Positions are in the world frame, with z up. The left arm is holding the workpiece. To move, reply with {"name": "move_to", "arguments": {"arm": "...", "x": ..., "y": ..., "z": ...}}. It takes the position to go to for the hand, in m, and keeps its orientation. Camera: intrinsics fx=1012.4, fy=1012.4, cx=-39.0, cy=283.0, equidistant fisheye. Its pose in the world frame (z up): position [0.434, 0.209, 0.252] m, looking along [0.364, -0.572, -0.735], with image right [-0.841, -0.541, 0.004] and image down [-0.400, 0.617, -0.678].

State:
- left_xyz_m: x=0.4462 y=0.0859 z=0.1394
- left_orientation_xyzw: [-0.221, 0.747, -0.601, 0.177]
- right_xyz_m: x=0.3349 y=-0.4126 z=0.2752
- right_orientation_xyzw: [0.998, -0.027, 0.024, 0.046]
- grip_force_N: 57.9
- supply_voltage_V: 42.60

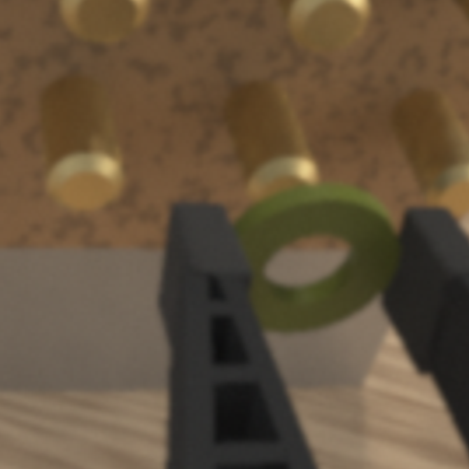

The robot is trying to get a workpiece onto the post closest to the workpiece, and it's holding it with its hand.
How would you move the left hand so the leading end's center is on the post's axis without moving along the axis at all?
{"name": "move_to", "arguments": {"arm": "left", "x": 0.4462, "y": 0.0859, "z": 0.1397}}
